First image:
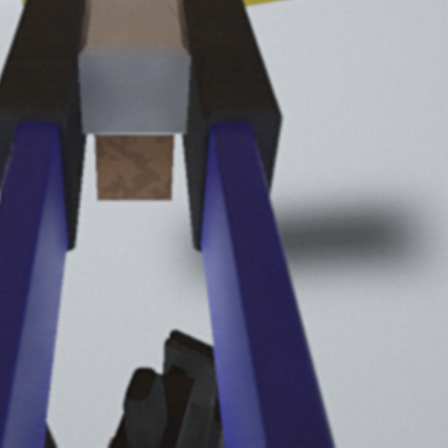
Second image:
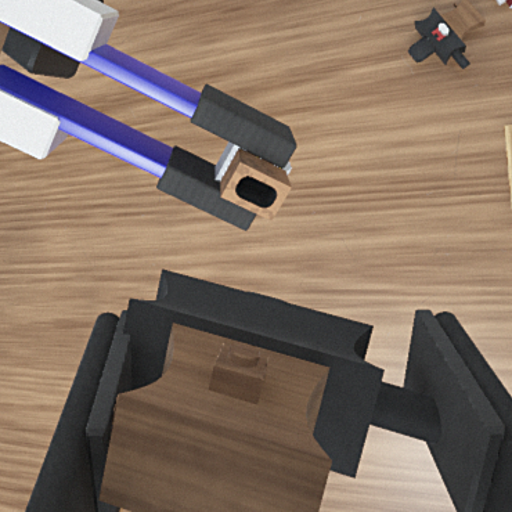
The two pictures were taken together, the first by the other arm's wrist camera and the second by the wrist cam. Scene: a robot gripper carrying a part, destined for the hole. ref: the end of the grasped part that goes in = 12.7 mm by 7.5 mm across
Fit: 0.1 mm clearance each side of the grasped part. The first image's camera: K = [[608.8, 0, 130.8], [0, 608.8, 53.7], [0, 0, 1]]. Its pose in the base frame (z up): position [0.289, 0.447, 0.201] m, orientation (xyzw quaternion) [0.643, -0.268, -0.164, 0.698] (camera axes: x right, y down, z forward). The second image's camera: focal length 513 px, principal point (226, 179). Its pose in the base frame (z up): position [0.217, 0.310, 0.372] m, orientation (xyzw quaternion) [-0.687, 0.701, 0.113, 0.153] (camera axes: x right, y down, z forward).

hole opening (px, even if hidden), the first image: (134, 164)
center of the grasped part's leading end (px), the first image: (141, 383)
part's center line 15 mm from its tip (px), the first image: (149, 433)
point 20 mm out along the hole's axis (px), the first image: (134, 239)
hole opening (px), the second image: (256, 192)
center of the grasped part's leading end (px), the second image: (263, 310)
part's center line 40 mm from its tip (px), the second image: (222, 441)
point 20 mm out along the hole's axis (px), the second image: (261, 220)
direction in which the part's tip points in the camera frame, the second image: [0.18, -0.11, 0.98]
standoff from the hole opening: 65 mm
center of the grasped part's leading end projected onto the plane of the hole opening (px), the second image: (247, 182)
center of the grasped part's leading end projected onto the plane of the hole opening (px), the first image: (143, 179)
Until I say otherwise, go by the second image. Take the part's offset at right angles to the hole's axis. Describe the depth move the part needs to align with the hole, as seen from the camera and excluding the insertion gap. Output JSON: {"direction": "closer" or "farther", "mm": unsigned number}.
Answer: {"direction": "farther", "mm": 4}
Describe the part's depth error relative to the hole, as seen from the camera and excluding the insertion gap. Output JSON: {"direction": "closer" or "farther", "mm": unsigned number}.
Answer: {"direction": "closer", "mm": 4}
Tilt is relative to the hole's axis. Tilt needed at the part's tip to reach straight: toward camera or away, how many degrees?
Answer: Toward, 16°
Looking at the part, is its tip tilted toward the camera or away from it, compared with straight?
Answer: away
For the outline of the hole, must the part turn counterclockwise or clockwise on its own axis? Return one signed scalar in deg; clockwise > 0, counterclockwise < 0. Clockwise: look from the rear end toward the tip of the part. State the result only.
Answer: 17
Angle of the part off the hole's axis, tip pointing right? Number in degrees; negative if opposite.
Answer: 9
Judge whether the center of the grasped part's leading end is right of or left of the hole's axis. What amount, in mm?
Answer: left, 2 mm
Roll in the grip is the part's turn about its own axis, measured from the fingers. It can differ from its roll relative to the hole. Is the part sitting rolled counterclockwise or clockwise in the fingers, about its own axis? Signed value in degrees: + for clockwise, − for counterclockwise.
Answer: 12
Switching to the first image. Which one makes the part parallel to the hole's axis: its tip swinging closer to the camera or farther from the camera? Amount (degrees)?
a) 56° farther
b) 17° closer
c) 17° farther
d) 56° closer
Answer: b
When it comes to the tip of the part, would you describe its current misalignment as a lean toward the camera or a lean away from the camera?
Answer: Away
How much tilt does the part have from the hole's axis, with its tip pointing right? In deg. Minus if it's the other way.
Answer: -8
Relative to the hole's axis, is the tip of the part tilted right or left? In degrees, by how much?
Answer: left, 8°
